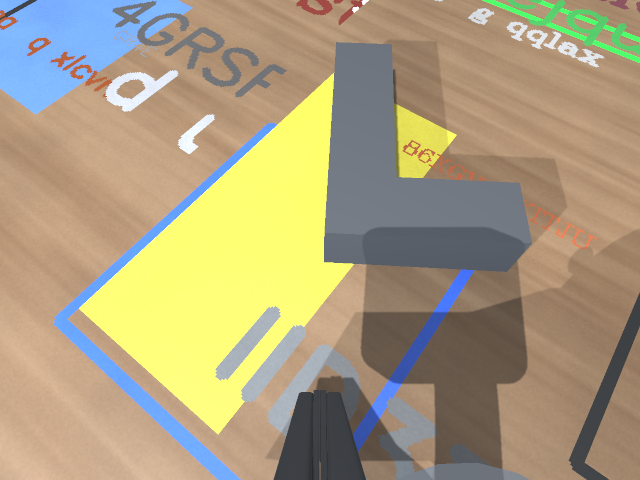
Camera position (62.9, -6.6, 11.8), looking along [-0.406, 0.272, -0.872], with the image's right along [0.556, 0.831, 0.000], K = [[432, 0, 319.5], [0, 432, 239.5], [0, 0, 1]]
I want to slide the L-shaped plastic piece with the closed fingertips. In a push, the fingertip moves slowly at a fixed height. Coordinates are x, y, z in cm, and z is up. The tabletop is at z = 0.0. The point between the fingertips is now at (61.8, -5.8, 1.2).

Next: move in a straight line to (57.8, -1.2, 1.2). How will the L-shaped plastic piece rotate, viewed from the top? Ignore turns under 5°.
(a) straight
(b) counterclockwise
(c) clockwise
a
